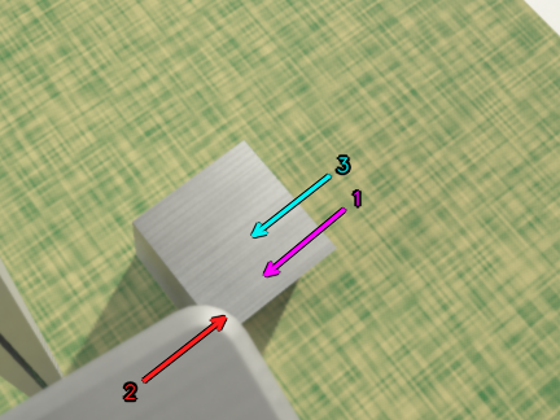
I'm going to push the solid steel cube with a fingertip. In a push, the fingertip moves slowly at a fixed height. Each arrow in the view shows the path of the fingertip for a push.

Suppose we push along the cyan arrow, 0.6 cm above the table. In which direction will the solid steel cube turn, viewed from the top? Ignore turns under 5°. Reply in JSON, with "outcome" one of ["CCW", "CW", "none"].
{"outcome": "none"}
